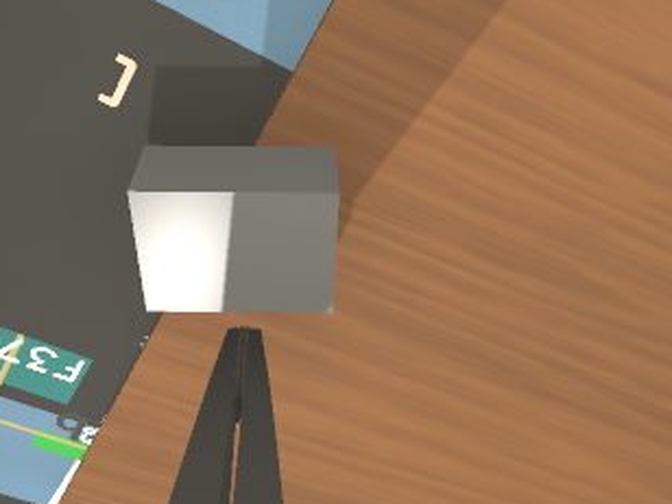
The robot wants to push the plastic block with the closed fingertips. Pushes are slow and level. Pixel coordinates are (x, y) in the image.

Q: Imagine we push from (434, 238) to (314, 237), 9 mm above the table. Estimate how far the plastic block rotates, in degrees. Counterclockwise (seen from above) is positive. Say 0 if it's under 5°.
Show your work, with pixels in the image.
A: In the image, it goes mostly left.
The center of mass is at (239, 230). Projected to the push's height, it's at (239, 235).
The push's line passes through the center of mass.
Pushing left, through the center of mass, slides it with almost no turn.
Answer: 0
